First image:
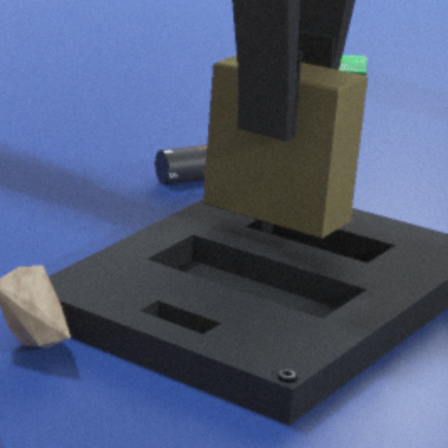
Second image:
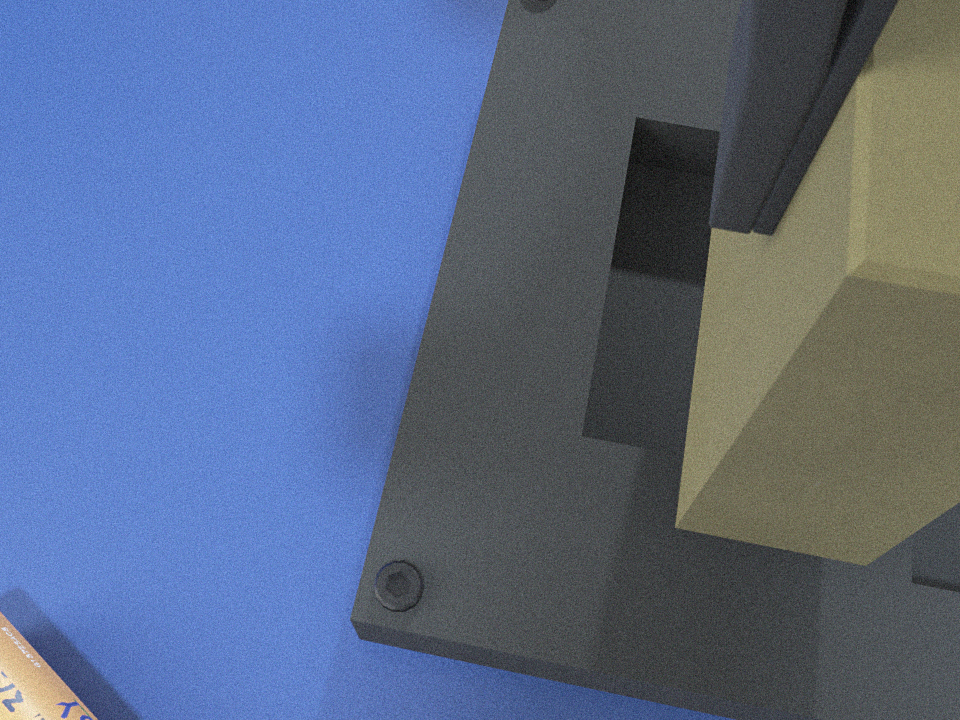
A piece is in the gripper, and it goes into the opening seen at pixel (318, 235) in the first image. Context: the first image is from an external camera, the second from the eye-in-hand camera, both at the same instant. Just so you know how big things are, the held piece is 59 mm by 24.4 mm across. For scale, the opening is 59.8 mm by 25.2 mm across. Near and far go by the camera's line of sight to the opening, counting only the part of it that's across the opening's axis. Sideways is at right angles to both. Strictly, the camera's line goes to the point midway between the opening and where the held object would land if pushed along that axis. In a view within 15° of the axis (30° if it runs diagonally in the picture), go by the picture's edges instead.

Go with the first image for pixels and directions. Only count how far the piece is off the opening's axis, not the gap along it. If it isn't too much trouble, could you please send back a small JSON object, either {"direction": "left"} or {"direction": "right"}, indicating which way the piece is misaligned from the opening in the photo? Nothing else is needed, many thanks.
{"direction": "left"}
